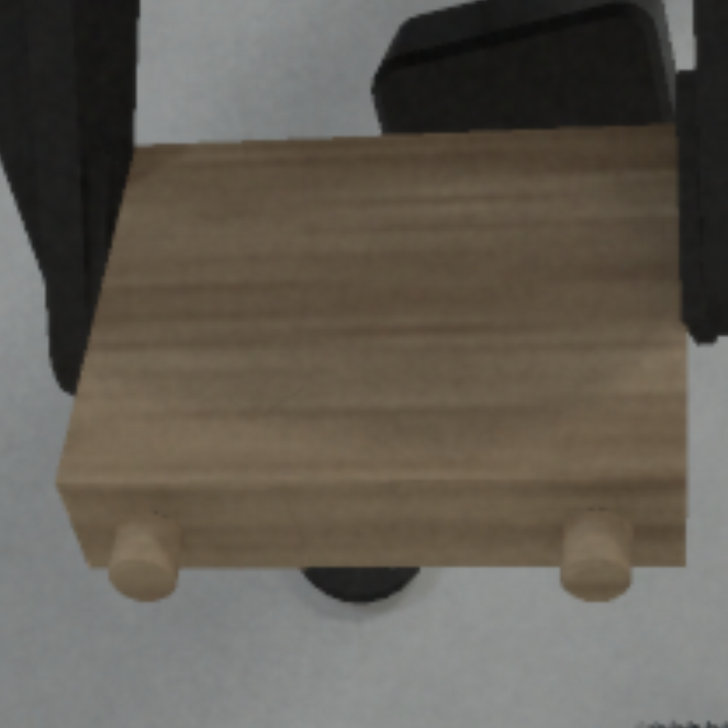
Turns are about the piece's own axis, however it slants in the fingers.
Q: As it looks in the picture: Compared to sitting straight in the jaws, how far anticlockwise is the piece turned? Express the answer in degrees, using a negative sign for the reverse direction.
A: -9
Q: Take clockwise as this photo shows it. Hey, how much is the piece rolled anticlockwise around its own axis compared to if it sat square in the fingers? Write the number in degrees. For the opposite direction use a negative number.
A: -9
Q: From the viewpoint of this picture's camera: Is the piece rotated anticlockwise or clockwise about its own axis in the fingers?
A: clockwise
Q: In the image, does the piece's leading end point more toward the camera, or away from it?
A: toward
